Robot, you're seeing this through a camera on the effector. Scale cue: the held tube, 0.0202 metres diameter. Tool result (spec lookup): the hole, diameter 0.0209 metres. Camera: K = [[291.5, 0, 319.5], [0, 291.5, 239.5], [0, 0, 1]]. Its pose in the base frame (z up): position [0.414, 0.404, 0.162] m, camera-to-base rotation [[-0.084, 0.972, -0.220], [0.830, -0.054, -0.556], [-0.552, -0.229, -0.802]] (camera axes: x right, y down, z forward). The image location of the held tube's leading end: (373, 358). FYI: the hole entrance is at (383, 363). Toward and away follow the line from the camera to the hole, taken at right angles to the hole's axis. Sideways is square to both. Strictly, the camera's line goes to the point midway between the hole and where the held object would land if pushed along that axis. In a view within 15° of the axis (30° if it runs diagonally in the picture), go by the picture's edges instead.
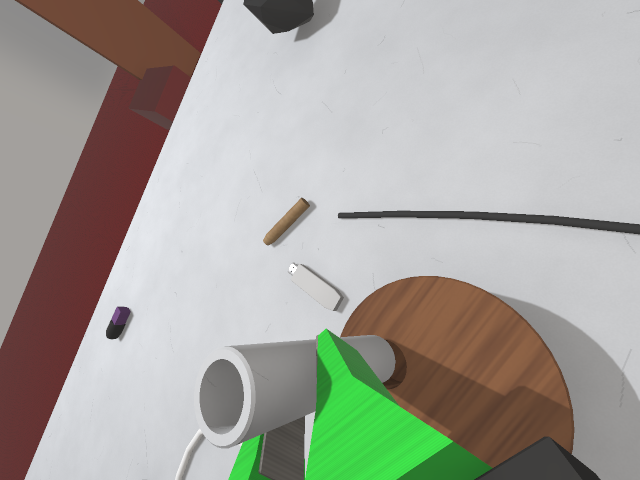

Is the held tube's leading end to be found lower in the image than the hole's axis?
No

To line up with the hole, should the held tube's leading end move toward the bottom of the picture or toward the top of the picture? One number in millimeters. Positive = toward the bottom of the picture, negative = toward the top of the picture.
3.1

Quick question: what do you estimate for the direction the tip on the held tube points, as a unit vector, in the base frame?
[0.00, 0.00, -1.00]

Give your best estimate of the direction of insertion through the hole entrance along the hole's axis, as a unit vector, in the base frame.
[0.00, 0.00, -1.00]

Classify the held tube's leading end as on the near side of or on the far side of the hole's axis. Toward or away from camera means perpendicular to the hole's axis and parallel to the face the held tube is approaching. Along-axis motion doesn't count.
Far side

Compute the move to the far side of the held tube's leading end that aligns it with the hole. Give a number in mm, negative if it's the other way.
-1.8

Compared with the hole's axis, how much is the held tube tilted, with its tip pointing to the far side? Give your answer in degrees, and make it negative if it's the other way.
-0.1

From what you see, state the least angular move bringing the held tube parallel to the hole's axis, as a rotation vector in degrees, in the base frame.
[0, 0, 0]

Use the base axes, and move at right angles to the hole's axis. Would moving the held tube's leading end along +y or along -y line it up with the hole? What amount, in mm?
+y, 2.8 mm
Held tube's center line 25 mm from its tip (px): (346, 365)
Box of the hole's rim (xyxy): [362, 339, 406, 389]
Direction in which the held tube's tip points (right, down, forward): [0.55, 0.23, 0.80]
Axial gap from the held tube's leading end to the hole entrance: 5.7 mm
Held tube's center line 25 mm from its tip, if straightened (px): (346, 365)
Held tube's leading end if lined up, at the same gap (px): (378, 365)
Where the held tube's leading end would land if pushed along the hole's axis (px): (378, 357)
